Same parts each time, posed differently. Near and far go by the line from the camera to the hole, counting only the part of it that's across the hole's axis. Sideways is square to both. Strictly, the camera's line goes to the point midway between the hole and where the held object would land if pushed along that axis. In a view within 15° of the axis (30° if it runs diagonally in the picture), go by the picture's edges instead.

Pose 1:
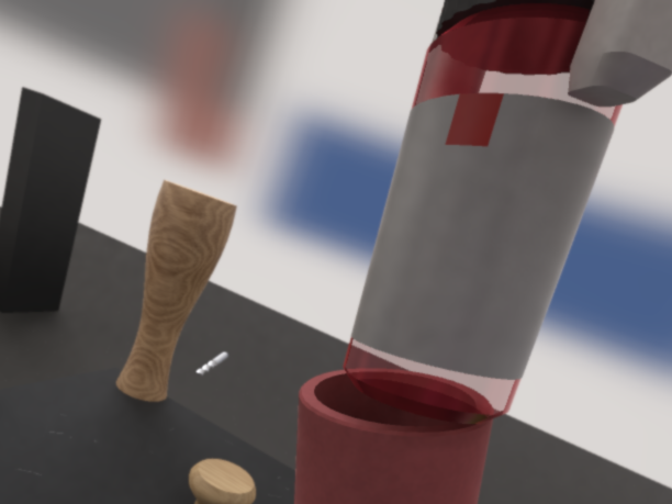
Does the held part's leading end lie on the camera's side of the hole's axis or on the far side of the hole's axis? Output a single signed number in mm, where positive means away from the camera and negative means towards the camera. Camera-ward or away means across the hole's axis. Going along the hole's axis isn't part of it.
-5.8

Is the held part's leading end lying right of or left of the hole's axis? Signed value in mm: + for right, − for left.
3.5

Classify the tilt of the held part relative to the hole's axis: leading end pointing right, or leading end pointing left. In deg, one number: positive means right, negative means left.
-9

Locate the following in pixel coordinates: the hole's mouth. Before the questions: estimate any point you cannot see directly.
[391, 395]

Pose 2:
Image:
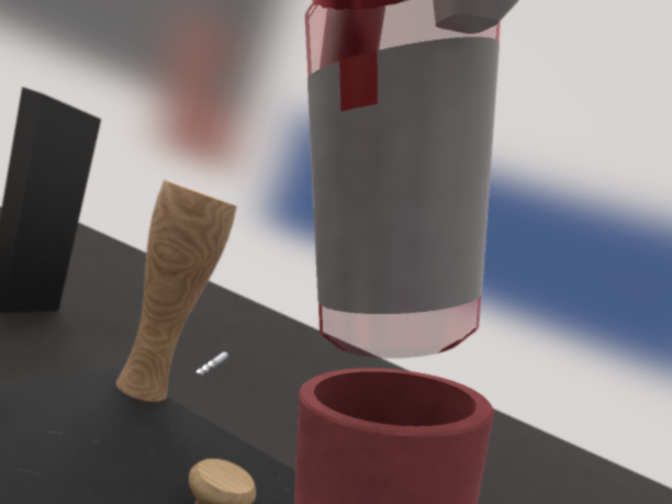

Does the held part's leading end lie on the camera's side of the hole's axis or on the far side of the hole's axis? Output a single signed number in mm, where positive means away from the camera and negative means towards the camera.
0.3

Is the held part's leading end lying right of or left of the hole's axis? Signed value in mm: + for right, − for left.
-0.3

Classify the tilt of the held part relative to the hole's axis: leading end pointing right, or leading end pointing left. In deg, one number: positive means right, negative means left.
5

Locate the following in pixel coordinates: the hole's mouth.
[391, 395]

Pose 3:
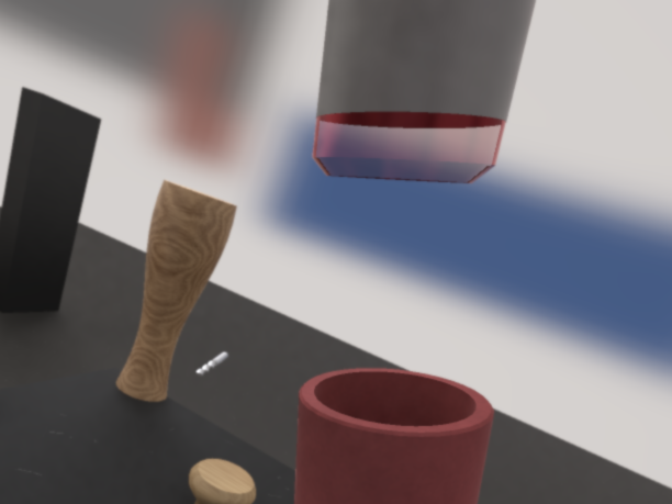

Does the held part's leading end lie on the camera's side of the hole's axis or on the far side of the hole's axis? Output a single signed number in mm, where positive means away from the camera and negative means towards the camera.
-3.3

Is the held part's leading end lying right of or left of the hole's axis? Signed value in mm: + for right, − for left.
-2.2

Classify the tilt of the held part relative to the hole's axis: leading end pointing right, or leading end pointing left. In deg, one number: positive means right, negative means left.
-4

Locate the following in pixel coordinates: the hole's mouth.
[391, 395]

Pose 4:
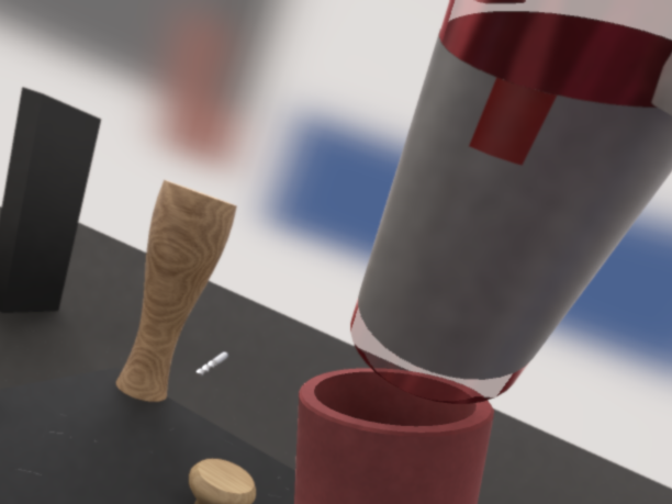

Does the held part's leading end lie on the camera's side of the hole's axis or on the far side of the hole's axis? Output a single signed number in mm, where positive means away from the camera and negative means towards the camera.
-5.1

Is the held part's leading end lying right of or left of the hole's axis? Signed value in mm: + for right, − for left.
4.0

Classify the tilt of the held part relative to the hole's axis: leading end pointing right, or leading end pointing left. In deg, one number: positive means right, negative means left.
-13

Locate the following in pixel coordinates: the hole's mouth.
[391, 395]
